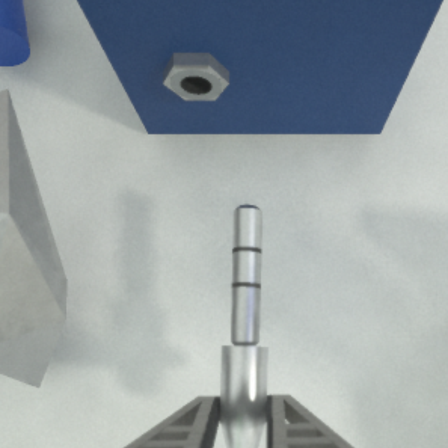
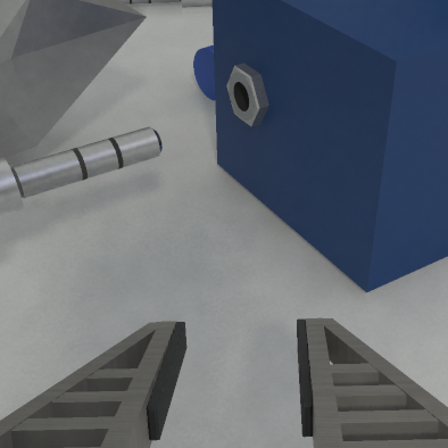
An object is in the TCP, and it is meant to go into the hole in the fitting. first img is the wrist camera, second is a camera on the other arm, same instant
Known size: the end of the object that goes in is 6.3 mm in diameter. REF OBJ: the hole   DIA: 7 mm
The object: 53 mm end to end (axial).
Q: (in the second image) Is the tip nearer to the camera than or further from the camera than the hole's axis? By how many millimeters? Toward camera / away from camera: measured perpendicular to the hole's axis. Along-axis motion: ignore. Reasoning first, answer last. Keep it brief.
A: The second image: tip at x=157, y=140, hole at x=241, y=96
The first image: tip at x=248, y=207, hole at x=196, y=85
Let g be the gap along the axis, d the offset away from the second image's camera, and s the offset downward in the second image
s ≈ 4.4 mm
In the second image it looks 19.1 mm out along the axis: 0.88 g + 0.47 d - 0.01 s = 19.1
In the first image it looks 11.1 mm across the axis (right is positive): -0.78 d + 0.63 s = 11.1
Solving: g = 27.5 mm, d = -10.7 mm
So: nearer, 10.7 mm
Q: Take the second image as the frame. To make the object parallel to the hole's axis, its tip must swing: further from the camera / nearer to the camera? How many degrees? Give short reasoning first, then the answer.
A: Tip at x=157, y=140
30 mm back along its center line: x=12, y=184
If it were straight, that would be at x=12, y=180
The difference has a component of 1.3 px further from the camera
At about 1.0 px/mm, that's 1.3 / 1.0 = 1.3 mm
Its tail end leans asin(1.3 / 30) = 2° that way, so its tip points nearer to the camera
So: further, 2°
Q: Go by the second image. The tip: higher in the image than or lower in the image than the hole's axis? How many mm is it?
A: lower, 4.4 mm
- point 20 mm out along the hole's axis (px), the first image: x=196, y=176
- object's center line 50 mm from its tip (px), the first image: x=242, y=436
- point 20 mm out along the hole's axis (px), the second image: x=164, y=116
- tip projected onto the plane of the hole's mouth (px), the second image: x=268, y=109
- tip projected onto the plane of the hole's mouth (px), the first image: x=248, y=81
